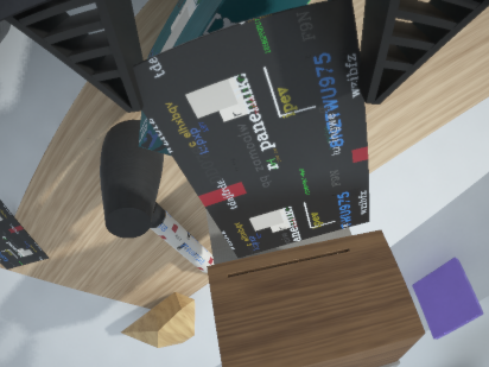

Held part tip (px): x=303, y=239
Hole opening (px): x=289, y=262
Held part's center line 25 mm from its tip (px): x=291, y=198
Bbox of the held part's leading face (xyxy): [241, 221, 366, 257]
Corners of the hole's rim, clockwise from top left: x=229, y=273, x=346, y=248, x=347, y=251, x=230, y=276
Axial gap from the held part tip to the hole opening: 16 mm
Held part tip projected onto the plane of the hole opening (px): x=302, y=261
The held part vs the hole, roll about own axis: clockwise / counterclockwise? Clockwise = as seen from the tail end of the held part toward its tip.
Clockwise
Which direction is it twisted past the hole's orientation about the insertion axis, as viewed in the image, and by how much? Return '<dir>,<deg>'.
clockwise,3
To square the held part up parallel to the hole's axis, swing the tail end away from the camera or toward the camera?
Away
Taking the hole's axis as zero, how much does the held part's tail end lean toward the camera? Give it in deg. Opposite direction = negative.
3
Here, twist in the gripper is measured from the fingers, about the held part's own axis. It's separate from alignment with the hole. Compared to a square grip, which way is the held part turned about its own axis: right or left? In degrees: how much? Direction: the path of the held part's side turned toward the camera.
8° right
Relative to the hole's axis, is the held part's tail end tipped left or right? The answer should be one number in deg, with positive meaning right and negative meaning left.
-10
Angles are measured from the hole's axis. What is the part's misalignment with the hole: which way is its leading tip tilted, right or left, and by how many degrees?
Right, 10 degrees
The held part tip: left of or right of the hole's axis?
Right
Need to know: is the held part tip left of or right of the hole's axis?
Right
